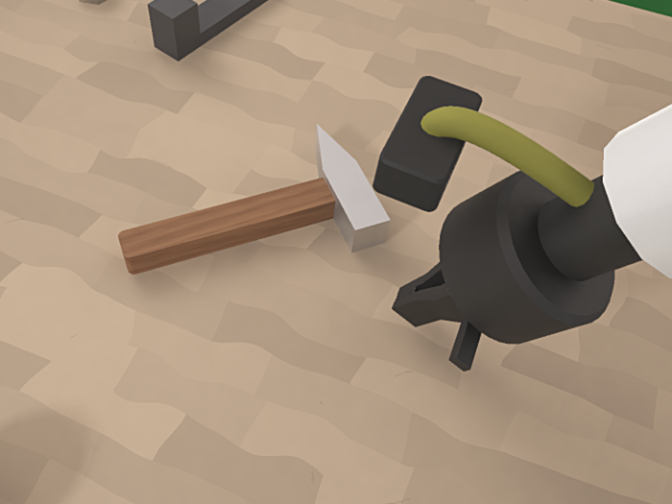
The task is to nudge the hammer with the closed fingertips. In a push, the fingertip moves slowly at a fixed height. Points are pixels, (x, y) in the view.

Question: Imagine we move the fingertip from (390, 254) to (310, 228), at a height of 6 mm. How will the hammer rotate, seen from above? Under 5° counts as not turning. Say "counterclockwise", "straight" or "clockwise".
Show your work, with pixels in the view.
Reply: In the view, it goes mostly left.
The center of mass is at (337, 196). Projected to the push's height, it's at (336, 202).
The push's line passes below the center of mass.
Pushing left, below the center of mass, turns it clockwise.
Answer: clockwise
